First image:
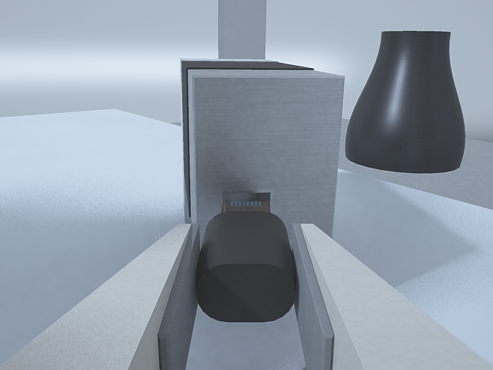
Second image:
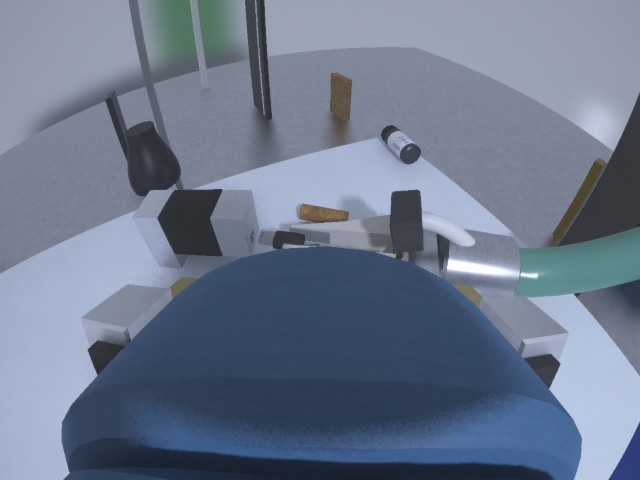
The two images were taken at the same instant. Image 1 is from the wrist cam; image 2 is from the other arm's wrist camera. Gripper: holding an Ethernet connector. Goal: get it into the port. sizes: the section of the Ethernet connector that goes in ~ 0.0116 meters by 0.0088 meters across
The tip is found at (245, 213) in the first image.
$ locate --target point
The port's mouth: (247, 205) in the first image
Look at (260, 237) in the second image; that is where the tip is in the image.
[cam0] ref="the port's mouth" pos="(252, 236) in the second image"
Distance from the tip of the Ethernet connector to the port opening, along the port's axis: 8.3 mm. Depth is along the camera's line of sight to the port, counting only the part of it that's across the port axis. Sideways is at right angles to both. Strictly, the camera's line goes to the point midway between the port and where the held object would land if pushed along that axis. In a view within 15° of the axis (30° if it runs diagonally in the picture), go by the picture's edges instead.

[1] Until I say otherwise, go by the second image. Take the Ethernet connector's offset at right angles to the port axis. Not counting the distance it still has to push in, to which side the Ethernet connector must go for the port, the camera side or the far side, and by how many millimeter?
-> To the far side, 2.0 mm.
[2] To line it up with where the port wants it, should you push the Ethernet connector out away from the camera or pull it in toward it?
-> Push out
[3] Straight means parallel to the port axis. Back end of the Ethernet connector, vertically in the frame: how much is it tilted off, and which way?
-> 6.0°, down
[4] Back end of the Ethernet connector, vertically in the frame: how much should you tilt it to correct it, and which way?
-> 6.0°, up
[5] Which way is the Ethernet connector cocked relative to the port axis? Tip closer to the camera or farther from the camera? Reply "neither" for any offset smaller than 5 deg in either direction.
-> farther
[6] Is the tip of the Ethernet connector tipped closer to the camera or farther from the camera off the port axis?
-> farther
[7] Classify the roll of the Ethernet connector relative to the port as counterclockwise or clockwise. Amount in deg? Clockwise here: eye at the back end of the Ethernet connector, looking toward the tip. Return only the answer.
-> counterclockwise, 0.8 deg
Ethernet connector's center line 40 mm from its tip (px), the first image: (245, 290)
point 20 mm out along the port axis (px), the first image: (261, 234)
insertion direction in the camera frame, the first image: [-0.16, -0.29, 0.95]
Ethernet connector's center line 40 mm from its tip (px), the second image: (301, 243)
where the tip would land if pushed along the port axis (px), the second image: (251, 236)
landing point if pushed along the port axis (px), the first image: (241, 202)
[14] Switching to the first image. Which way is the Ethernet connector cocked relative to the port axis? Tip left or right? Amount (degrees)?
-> right, 7.9 deg
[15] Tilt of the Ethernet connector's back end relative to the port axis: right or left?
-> left
